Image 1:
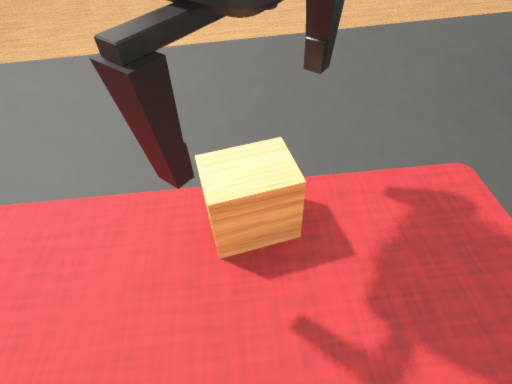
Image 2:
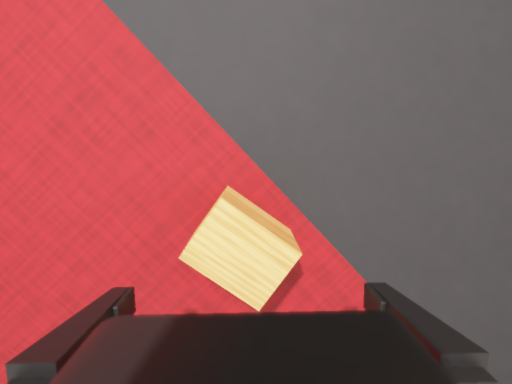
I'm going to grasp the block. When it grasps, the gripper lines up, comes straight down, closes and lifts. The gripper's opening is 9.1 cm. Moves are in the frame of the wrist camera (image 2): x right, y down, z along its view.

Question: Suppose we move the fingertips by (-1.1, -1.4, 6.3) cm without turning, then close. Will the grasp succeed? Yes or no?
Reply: Yes
